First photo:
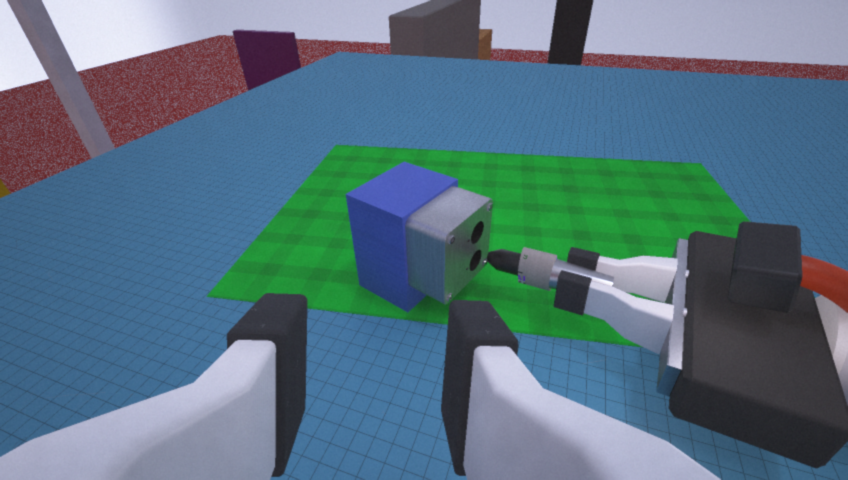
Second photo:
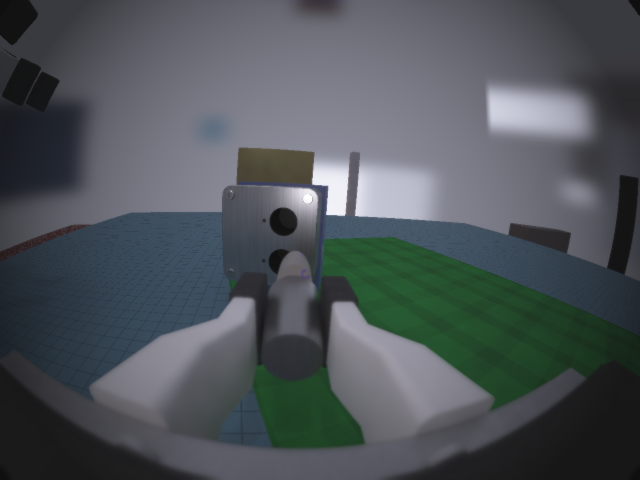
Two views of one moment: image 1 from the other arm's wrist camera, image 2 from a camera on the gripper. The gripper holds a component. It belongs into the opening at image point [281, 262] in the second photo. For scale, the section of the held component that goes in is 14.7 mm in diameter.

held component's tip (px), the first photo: [488, 256]
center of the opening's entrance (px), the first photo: [475, 260]
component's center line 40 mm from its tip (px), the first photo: [548, 272]
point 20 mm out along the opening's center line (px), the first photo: [502, 271]
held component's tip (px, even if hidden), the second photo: [295, 266]
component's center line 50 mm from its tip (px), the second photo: [293, 308]
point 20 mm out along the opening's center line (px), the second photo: [272, 275]
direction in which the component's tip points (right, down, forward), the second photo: [-0.09, -0.18, 0.98]
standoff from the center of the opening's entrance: 5 mm
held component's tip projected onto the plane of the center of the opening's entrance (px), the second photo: [296, 263]
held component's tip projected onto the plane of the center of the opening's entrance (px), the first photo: [481, 253]

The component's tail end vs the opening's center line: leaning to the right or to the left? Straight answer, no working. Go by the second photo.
right

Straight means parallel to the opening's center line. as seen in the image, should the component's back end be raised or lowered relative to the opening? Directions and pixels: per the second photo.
it should be lowered.

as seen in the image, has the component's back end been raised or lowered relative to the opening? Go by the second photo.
it's been raised.

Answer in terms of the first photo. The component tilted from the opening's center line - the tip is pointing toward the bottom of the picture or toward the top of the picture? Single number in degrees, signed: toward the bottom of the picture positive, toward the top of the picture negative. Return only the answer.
8
